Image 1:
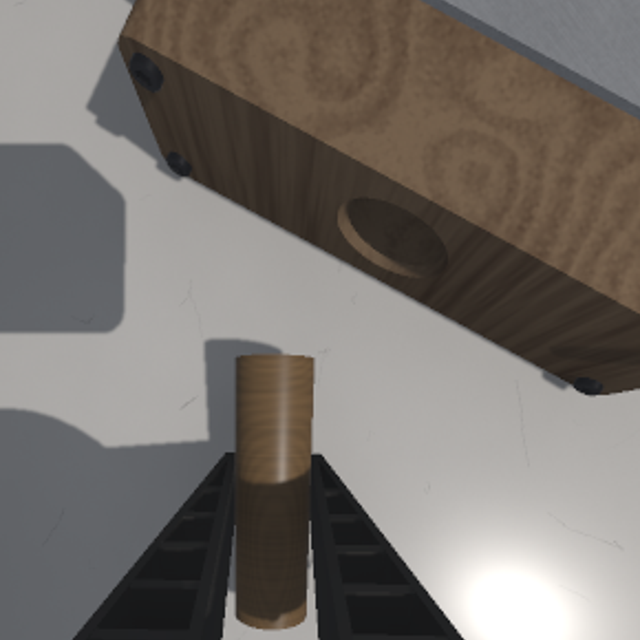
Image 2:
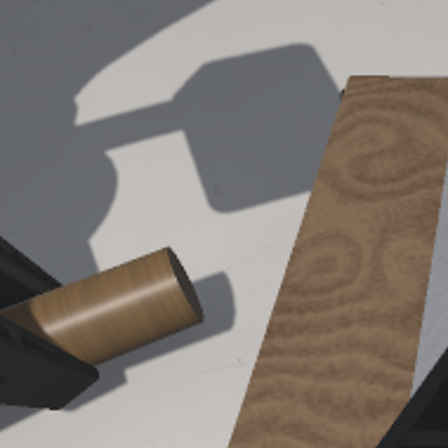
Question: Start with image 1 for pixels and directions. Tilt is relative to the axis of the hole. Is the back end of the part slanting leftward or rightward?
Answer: It slants rightward.
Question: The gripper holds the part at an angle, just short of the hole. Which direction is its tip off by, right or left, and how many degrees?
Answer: Left, 27.4 degrees
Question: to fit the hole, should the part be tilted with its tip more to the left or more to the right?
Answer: right
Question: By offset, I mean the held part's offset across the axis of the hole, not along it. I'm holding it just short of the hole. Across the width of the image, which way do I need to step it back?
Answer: To the right.
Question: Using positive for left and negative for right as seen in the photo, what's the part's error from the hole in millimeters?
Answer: +10.1 mm
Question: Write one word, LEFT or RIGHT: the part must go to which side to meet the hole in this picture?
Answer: RIGHT
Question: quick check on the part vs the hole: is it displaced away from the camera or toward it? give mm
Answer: away from the camera, 6.2 mm
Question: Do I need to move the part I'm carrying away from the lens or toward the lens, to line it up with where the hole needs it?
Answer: I need to move it toward the lens.
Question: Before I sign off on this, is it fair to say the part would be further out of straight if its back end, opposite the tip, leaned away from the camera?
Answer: Yes
